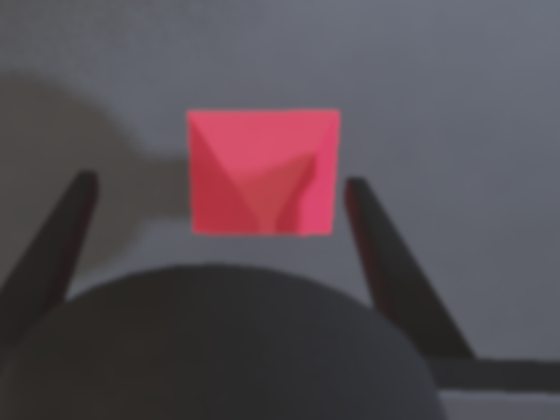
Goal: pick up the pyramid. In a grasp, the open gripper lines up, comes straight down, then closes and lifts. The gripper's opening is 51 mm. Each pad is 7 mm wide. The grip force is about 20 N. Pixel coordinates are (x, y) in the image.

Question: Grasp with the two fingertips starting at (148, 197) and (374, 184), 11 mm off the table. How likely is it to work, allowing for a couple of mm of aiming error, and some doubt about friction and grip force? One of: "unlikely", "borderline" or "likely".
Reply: borderline
